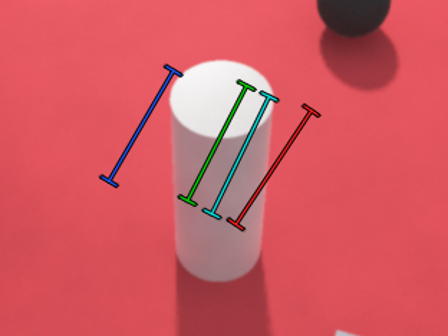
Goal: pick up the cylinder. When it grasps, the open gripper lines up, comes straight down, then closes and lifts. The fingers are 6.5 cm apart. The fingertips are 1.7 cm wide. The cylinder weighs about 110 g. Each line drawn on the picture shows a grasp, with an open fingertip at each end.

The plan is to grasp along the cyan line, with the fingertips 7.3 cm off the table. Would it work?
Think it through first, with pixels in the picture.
Open fingertips: (211, 213) and (269, 96)
Way in: clear.
The fingers overlap it by 2.9 cm from their tips.
Width at the pads: 3.8 cm
Once gripped, the pads press on it head-on.
Weight: about 110 g
Center of mass: (219, 178), 1.0 cm horizontally from the middle of where it's gripped
The pads can hold that.
Answer: Yes.
